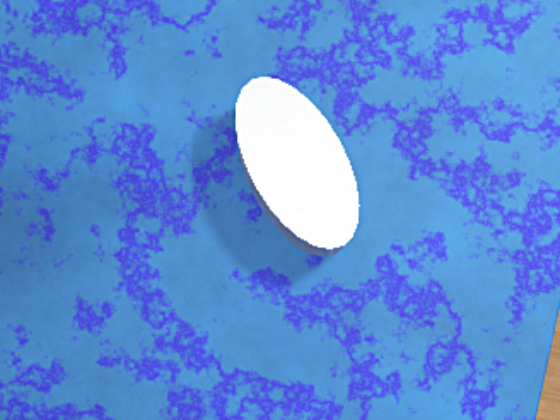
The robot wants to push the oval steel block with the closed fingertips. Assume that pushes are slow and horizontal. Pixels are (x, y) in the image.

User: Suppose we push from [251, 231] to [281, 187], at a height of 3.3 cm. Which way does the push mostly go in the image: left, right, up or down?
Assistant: up

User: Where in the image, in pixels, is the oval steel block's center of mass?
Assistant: [295, 170]

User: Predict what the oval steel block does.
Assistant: It slides along with almost no turn.
